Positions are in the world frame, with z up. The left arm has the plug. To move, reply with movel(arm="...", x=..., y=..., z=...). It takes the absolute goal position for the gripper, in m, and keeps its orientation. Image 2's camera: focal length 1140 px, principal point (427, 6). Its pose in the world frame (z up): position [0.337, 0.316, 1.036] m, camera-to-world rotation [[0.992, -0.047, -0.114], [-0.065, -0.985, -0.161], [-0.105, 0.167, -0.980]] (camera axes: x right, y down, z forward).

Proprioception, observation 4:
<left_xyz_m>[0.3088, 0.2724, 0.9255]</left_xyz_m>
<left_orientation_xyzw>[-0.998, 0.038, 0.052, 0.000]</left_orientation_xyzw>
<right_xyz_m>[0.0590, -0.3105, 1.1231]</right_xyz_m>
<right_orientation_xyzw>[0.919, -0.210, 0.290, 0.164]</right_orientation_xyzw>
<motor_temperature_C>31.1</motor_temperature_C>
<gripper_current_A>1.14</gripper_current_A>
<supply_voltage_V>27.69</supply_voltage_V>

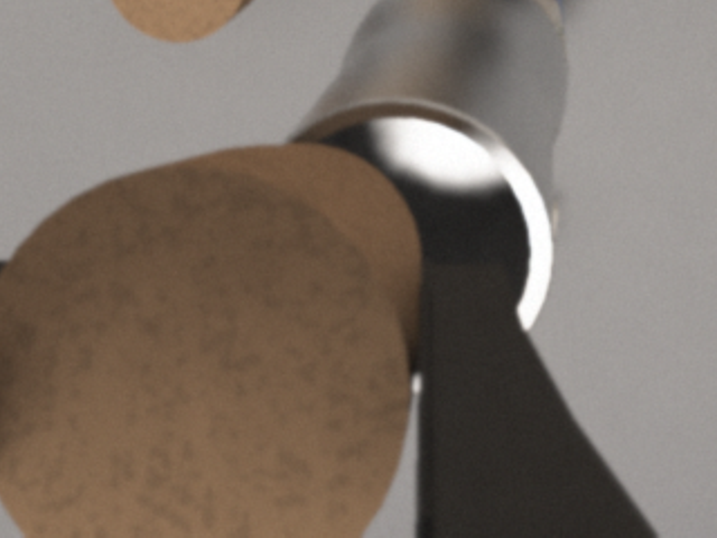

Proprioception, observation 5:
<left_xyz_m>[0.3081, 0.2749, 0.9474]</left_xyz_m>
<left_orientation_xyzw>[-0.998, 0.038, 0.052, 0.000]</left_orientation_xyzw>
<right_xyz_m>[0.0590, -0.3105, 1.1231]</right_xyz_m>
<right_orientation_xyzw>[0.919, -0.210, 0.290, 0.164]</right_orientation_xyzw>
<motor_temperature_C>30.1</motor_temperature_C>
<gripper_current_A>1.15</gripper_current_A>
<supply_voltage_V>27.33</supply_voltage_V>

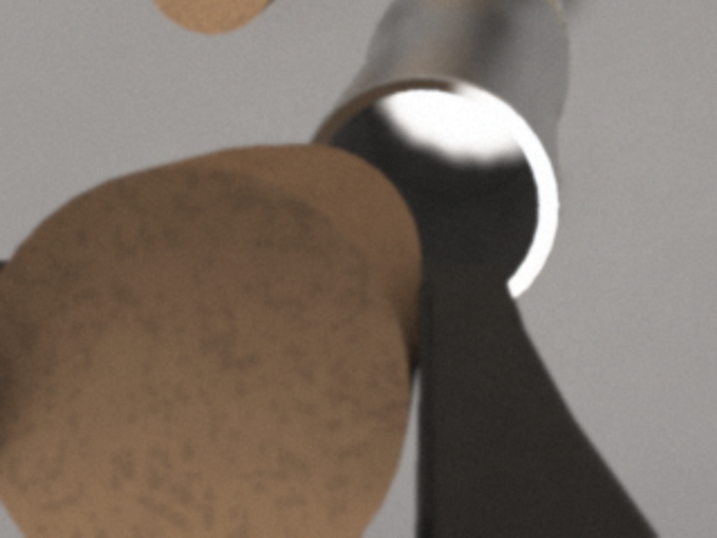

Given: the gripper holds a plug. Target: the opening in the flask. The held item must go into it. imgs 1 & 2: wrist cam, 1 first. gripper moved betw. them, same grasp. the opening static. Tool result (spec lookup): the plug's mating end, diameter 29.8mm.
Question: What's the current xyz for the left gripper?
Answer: [0.3081, 0.2749, 0.9474]
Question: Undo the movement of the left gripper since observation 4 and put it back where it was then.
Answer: movel(arm="left", x=0.3088, y=0.2724, z=0.9255)
